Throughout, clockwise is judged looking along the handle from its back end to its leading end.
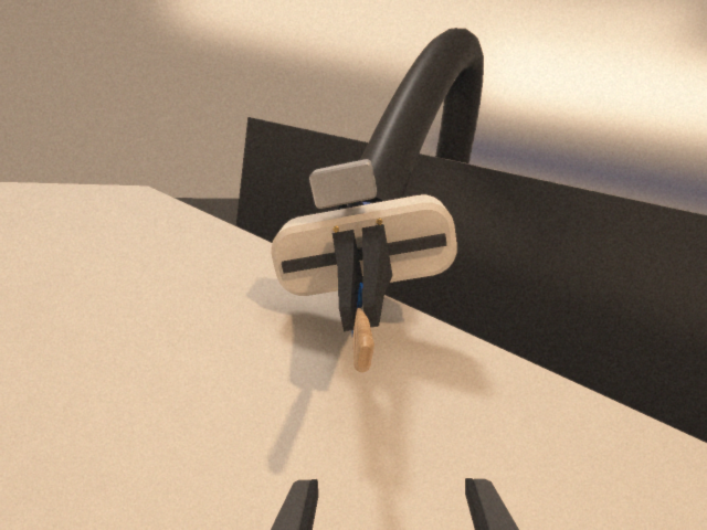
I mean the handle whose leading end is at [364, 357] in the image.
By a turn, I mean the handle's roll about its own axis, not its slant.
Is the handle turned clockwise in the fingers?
no
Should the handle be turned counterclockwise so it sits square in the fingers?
no
